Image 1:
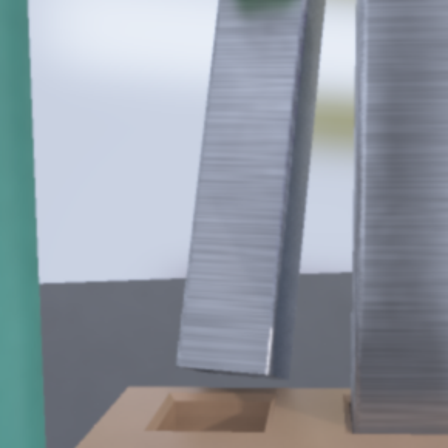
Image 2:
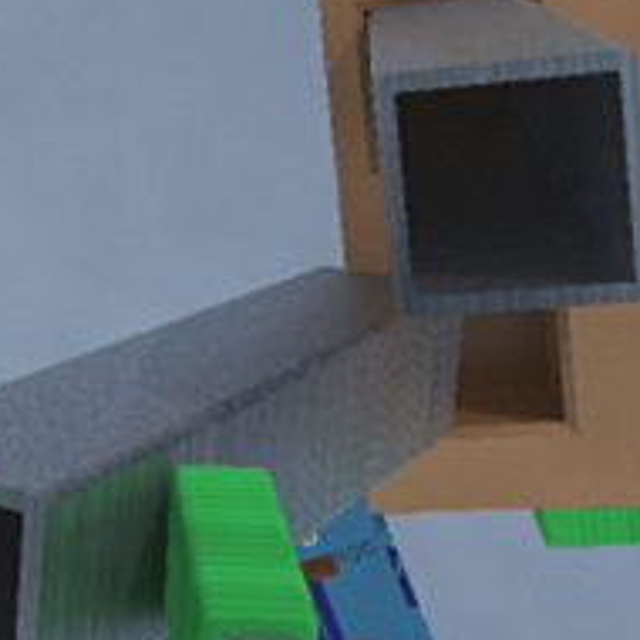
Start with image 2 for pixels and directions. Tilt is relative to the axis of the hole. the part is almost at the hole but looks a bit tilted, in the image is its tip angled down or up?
its tip is angled down.

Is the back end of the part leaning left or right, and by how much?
Left, 20°

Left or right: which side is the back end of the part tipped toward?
Left

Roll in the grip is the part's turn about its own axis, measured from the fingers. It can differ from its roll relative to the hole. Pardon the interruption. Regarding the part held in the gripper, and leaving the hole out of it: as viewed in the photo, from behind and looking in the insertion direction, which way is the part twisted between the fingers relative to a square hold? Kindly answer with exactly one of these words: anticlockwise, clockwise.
clockwise

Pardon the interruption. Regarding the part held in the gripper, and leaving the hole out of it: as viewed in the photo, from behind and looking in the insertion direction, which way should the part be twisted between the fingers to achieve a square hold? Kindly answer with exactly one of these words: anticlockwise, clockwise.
anticlockwise

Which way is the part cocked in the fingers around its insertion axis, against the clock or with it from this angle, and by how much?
With the clock, 2°

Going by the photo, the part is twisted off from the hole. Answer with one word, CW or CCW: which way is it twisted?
CW

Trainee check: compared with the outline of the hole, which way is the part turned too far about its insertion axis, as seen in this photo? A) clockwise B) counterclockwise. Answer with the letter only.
A

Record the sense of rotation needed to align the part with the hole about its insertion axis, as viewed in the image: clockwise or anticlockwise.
anticlockwise

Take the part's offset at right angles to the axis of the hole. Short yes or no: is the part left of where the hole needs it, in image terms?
Yes

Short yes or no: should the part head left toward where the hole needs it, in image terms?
No

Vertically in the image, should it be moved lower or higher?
Lower
